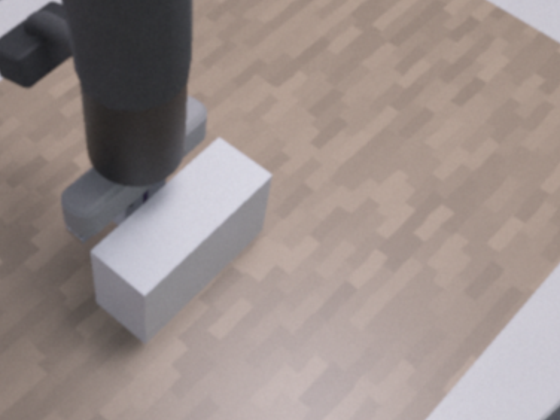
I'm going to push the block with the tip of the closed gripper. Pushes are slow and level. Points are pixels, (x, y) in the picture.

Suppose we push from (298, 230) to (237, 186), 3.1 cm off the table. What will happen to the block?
It slides, and turns counterclockwise by about 25° (seen from above).
